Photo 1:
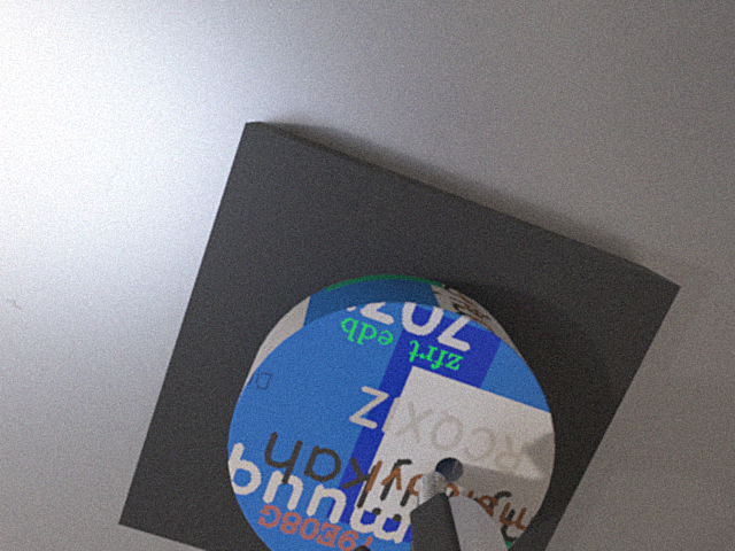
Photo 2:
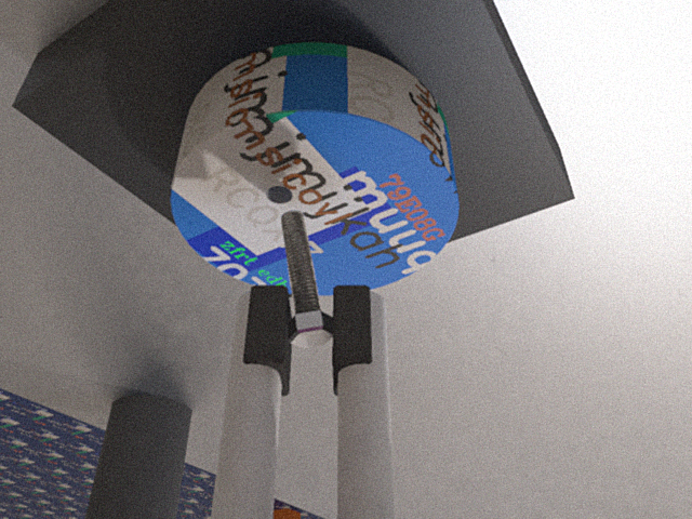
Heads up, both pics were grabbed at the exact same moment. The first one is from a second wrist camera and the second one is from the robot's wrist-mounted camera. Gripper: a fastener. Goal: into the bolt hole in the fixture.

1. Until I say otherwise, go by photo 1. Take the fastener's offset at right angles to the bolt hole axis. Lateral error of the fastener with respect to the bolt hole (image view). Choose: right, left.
Left
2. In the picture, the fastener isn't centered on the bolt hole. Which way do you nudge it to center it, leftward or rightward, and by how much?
Rightward, 4.0 mm
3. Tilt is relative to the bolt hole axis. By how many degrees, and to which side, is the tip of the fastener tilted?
10.9° to the right
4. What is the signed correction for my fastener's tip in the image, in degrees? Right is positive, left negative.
-10.9°
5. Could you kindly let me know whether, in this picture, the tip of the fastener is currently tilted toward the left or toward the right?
The tip is tilted toward the right.
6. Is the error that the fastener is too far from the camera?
No
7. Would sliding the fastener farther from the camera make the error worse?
No
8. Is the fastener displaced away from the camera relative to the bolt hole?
No
